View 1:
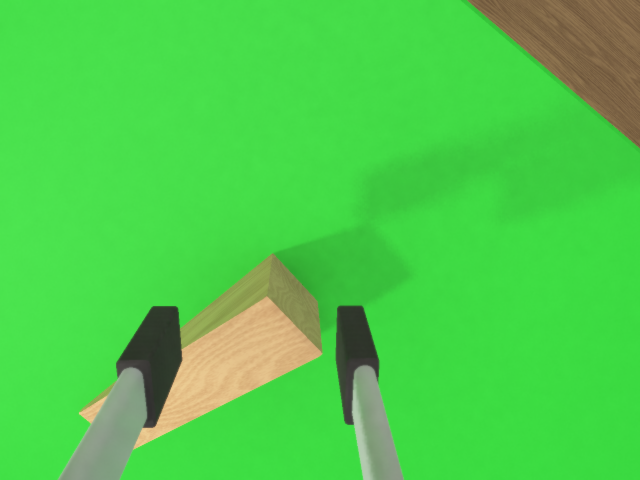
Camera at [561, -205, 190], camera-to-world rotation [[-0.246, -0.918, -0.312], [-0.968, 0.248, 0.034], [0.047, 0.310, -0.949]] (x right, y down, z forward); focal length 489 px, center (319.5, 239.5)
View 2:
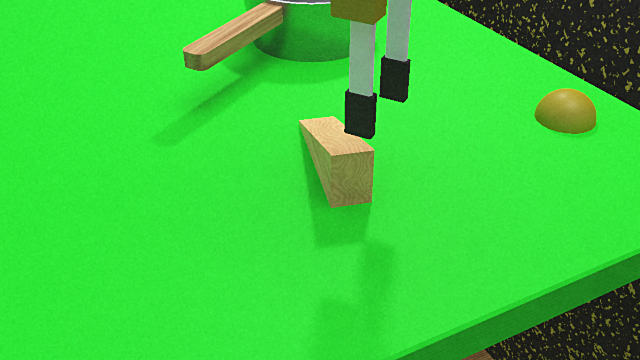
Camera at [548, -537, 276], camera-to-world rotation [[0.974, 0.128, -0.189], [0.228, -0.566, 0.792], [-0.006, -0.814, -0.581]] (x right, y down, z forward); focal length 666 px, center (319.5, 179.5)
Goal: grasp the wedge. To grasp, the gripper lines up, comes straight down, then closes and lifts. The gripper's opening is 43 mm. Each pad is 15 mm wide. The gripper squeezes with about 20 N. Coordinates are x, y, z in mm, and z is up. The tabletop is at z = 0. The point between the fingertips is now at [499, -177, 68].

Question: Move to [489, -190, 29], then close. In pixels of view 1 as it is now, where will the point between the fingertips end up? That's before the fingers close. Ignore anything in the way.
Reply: [309, 296]

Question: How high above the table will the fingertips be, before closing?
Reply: 29 mm

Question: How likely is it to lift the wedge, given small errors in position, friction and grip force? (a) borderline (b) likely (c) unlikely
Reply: c

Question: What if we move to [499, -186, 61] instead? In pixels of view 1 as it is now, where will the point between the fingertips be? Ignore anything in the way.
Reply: [291, 313]

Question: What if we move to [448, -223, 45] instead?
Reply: [429, 393]

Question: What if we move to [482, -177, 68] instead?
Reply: [276, 385]

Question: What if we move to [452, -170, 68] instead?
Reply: [280, 469]
